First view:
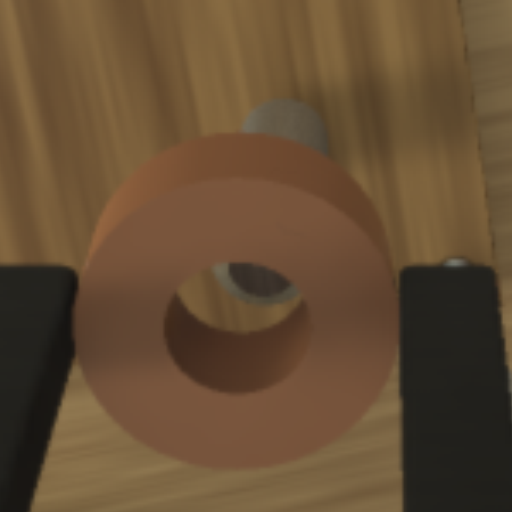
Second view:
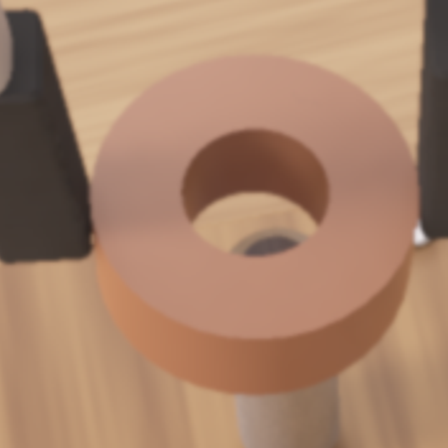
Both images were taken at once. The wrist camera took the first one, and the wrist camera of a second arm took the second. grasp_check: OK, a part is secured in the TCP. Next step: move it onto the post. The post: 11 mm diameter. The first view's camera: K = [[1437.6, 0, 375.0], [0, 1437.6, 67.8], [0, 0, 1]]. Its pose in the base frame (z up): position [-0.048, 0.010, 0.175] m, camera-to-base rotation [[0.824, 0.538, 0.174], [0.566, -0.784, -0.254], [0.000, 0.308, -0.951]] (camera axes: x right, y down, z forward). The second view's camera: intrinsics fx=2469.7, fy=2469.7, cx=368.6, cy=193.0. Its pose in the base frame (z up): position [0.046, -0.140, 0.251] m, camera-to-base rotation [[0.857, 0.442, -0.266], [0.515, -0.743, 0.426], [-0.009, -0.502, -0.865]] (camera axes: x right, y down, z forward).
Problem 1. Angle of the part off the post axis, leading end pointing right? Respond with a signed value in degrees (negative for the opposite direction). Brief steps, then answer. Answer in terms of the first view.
Leading end at [241, 271]
10 mm back along its center line: [238, 319]
If it were straight, that would be at [231, 319]
The difference has a component of 6.5 px right
At about 10.81 px/mm, that's 6.5 / 10.81 = 0.6 mm
Its tail end leans asin(0.6 / 10) = 3° that way, so its leading end points left
Answer: -3

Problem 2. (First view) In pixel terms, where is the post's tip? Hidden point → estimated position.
[262, 265]

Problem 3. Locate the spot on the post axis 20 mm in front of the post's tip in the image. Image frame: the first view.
[245, 365]

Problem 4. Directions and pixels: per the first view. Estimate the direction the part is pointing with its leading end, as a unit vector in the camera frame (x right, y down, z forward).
[-0.06, -0.31, 0.95]

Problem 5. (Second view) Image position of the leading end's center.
[254, 254]

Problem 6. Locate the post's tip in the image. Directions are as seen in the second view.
[275, 267]

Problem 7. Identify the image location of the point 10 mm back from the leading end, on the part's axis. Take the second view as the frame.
[255, 201]

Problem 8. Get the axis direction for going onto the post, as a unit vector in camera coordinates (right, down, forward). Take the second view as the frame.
[0.01, 0.50, 0.86]

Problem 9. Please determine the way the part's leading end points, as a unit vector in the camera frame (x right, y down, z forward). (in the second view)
[-0.05, 0.50, 0.86]

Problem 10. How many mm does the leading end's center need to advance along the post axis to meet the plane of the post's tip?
2.2 mm

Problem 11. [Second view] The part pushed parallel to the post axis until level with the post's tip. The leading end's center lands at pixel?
[255, 265]

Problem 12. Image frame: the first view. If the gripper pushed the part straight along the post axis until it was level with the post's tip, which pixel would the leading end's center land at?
[243, 262]
